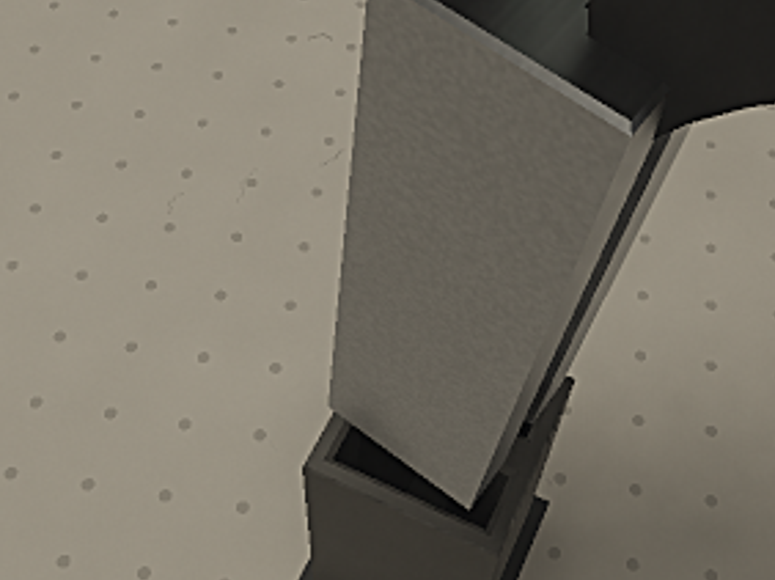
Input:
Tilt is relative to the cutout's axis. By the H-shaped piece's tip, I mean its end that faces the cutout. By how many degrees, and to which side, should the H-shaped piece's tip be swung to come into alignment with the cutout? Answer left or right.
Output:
4 degrees, right
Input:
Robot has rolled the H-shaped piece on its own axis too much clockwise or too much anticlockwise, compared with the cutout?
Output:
clockwise
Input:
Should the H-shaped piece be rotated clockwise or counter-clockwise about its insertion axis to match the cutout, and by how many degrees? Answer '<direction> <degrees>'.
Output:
counter-clockwise 11
